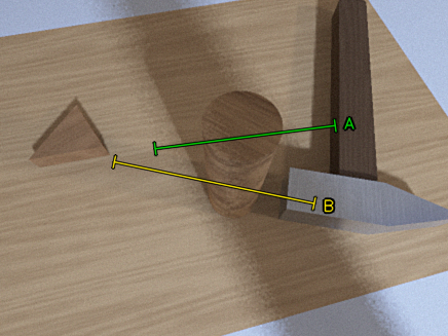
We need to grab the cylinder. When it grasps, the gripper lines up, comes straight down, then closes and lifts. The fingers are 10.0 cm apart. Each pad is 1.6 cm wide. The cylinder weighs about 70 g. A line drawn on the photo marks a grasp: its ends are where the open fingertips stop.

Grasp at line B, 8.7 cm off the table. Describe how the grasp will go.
A finger catches its edge, and pushes it aside.
